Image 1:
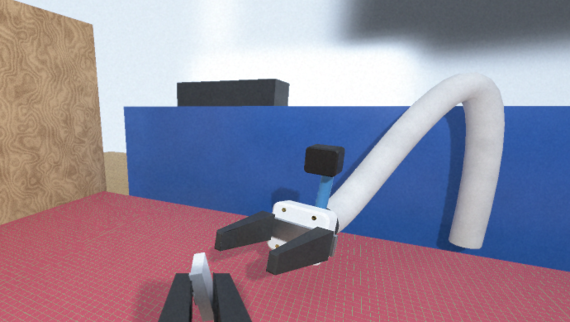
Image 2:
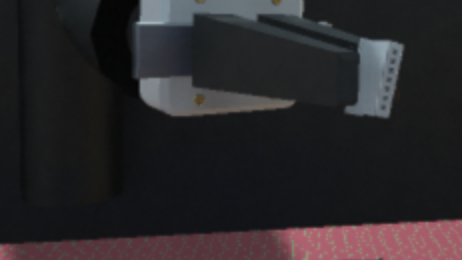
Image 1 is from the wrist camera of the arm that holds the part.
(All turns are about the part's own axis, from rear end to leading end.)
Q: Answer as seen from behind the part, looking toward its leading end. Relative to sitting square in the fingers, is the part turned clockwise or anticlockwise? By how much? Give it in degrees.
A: anticlockwise, 14°
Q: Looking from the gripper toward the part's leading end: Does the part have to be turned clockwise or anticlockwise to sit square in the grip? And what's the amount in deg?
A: clockwise, 14°
